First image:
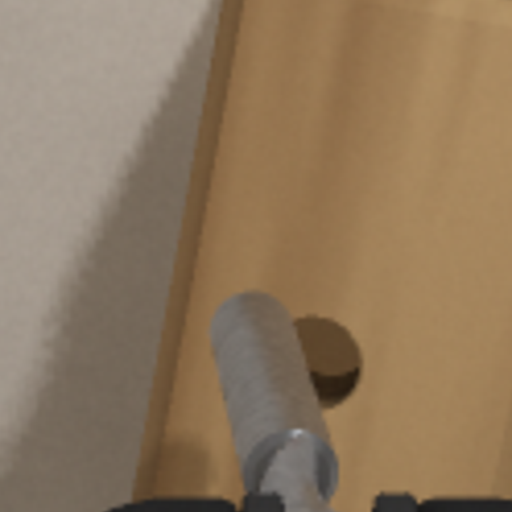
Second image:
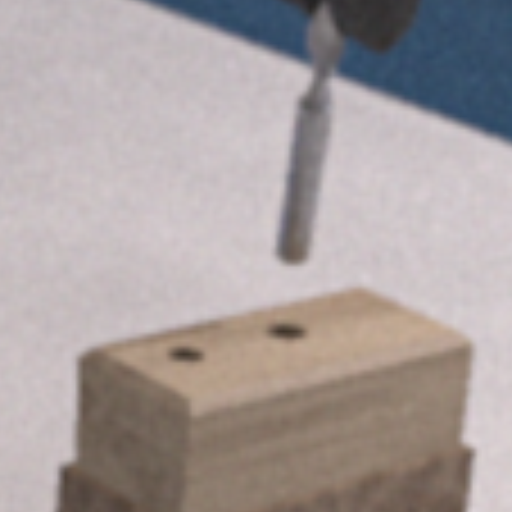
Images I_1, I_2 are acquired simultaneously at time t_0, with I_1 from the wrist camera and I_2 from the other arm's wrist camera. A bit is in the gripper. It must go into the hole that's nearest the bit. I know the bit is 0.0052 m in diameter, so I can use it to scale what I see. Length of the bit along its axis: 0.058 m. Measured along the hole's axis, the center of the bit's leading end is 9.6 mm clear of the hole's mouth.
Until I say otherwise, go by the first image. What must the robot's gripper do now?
Swing the bit's rear end 11.7° left and 8.8° toward the top of the picture, pivoting on its leading end. Shift the bit 3.1 mm right and 3.9 mm toward the bottom of the picture. Then slide it straight in.
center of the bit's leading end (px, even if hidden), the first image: (250, 328)
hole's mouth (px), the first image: (312, 366)
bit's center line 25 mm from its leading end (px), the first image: (290, 471)
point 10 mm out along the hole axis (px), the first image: (297, 393)
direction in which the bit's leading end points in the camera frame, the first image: [0.00, -0.41, 0.91]
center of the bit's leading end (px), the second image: (291, 257)
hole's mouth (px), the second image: (285, 331)
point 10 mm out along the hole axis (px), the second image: (291, 266)
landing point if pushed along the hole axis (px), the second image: (286, 319)
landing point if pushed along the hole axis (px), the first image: (267, 306)
